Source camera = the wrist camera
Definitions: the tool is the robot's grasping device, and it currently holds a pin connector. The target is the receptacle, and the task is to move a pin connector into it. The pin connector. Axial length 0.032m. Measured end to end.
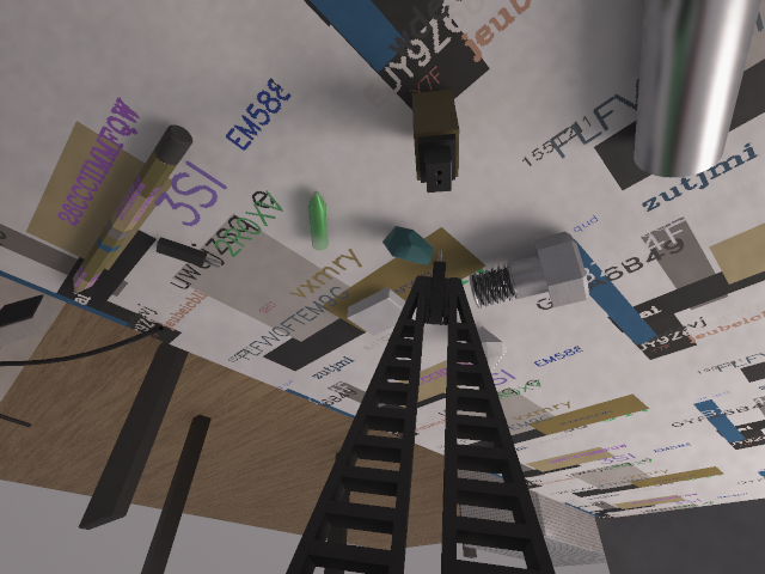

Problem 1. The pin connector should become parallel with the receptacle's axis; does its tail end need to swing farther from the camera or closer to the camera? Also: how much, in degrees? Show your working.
Tip at [440, 255]
30 mm back along its center line: [436, 312]
If it were straight, that would be at [445, 318]
The difference has a component of 5.7 px closer to the camera
At about 1.75 px/mm, that's 5.7 / 1.75 = 3.3 mm
Its tail end leans asin(3.3 / 30) = 6° that way, so its tip points farther from the camera
So: 6° farther
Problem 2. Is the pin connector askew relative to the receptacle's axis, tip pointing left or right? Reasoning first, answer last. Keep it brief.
Tip at [440, 255]
30 mm back along its center line: [436, 312]
If it were straight, that would be at [445, 318]
The difference has a component of 8.4 px left
At about 2.99 px/mm, that's 8.4 / 2.99 = 2.8 mm
Its tail end leans asin(2.8 / 30) = 5° that way, so its tip points right
So: Right
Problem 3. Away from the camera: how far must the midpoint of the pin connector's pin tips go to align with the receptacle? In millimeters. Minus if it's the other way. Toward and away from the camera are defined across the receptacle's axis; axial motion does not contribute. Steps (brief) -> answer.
Tip at [440, 255], receptacle at [439, 177]
Gap along the axis ≈ 3.2 mm
Pushed straight in, it lands at [439, 249]
Its miss has a component of 70.4 px farther from the camera
Scale that way ≈ 2.13 px/mm
Offset = 70.4 / 2.13 = 33.1 mm
So: -33.1
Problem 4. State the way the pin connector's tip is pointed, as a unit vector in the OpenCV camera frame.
[0.13, -0.69, 0.71]
